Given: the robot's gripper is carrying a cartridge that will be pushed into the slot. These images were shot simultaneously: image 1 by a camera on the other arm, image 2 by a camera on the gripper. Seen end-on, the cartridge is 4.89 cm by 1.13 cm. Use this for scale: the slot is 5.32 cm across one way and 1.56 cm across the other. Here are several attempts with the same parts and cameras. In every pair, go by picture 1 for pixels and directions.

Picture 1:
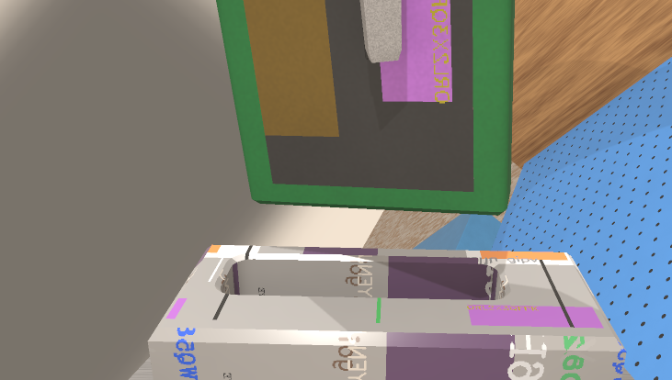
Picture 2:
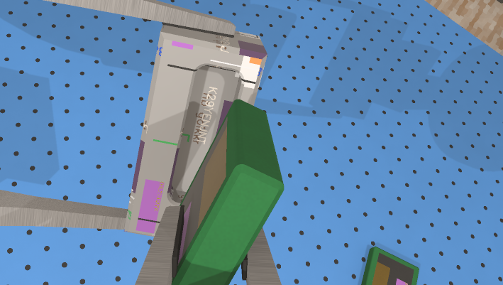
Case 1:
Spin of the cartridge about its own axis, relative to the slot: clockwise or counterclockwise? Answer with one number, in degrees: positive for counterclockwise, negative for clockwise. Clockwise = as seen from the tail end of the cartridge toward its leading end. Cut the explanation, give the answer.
-13
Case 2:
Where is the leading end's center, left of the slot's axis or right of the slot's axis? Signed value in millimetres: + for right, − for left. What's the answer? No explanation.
+2.8
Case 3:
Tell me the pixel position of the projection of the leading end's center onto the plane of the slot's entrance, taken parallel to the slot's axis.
(378, 264)

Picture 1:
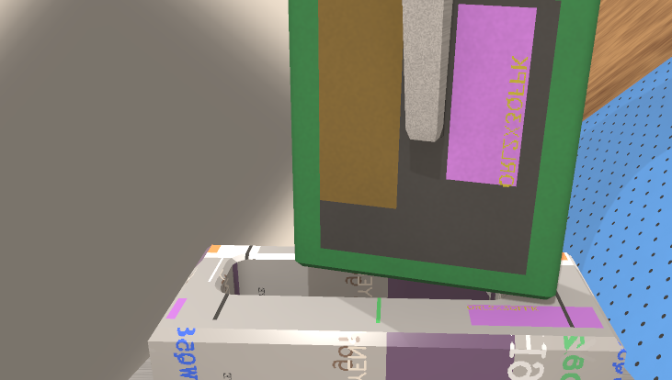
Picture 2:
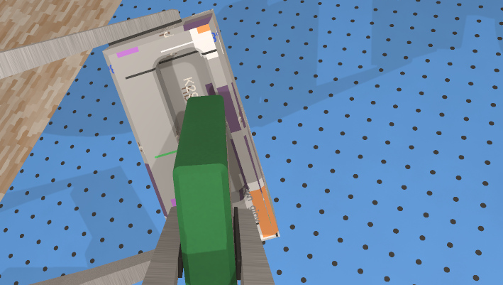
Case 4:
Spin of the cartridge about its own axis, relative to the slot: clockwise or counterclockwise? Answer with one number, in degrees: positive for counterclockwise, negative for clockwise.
-13
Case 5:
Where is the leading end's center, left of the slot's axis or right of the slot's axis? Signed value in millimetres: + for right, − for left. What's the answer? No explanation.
+11.5
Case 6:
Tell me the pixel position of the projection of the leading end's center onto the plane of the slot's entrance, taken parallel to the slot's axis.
(423, 277)

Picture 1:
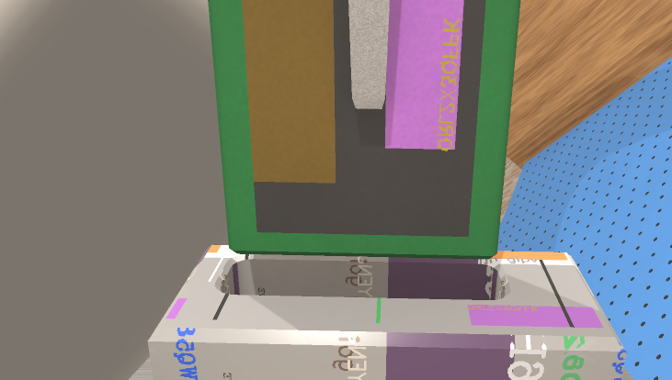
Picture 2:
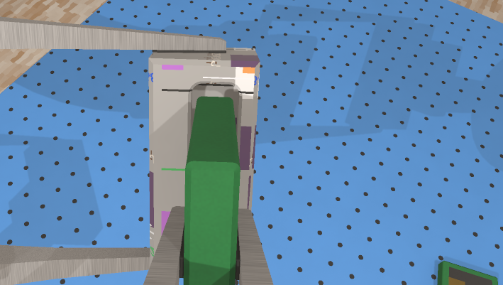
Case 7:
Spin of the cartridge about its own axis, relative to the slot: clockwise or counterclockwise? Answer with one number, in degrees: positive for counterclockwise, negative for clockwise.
0
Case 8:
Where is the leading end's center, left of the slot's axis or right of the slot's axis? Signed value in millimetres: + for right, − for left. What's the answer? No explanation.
0.0
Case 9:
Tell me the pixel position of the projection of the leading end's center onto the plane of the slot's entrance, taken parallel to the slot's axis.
(363, 275)

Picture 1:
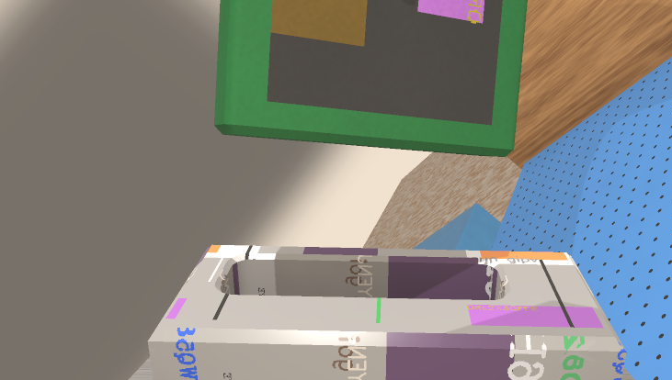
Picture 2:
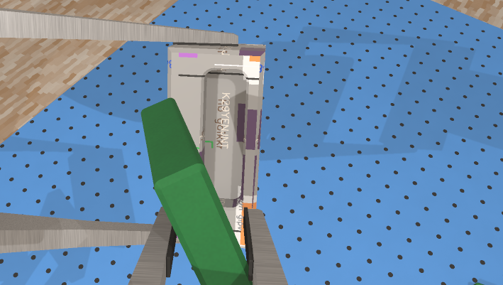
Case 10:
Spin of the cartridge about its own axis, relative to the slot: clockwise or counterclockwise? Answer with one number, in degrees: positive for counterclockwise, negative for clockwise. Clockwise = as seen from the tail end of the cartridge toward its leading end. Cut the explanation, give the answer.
+24
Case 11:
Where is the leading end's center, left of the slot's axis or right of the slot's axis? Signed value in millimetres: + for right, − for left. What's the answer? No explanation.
+1.2
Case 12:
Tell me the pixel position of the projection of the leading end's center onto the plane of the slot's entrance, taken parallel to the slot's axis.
(370, 298)

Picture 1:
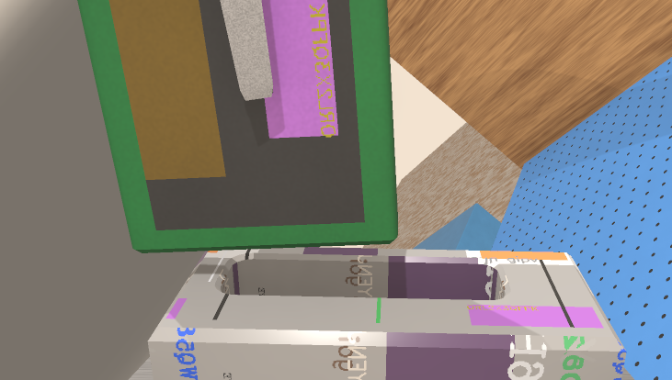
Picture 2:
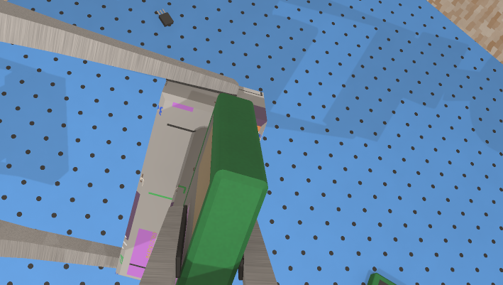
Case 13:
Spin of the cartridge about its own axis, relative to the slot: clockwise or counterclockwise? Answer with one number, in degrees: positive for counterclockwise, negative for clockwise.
-1
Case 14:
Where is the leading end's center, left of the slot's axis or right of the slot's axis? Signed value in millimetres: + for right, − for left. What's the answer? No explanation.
-17.8
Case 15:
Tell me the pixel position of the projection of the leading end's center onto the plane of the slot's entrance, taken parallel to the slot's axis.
(271, 271)
